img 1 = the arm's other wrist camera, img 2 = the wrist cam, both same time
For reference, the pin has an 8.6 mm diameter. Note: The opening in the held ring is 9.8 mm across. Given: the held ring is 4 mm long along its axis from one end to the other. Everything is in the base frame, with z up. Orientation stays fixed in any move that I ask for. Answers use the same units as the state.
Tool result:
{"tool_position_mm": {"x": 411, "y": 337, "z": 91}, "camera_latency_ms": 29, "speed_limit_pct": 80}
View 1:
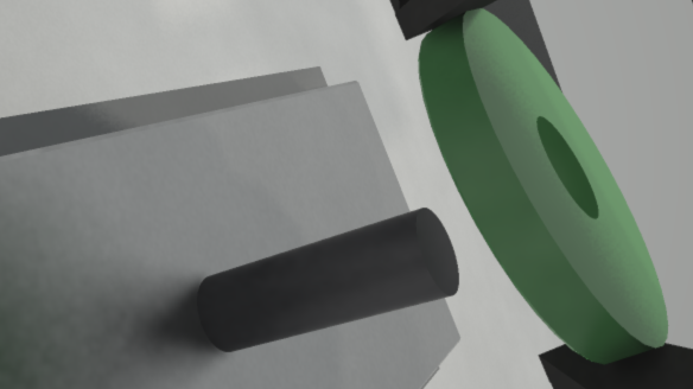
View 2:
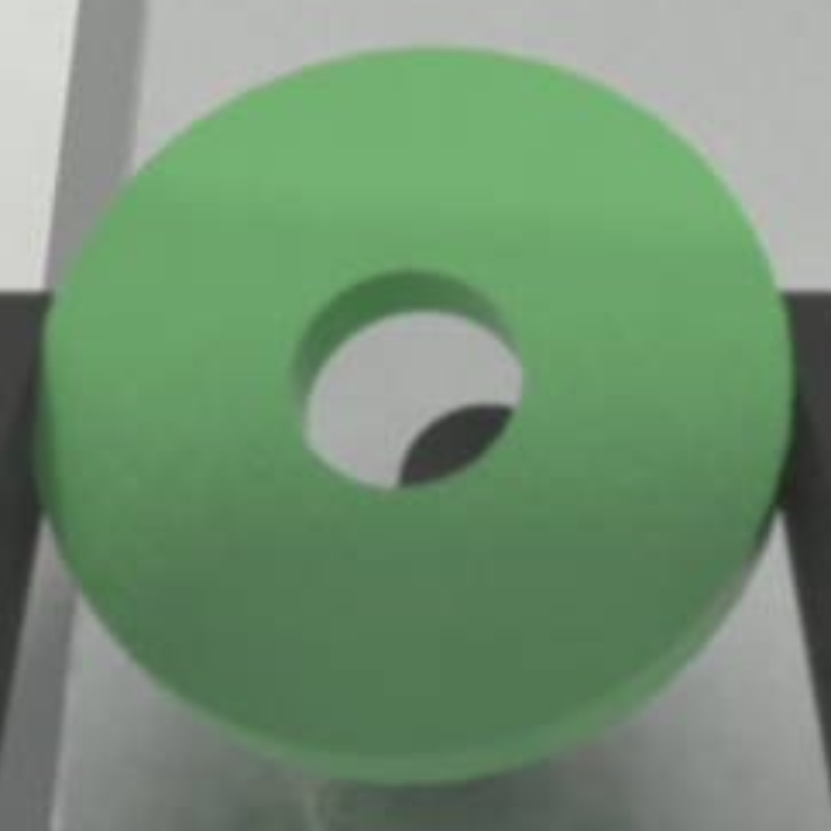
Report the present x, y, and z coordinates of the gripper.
{"x": 411, "y": 337, "z": 91}
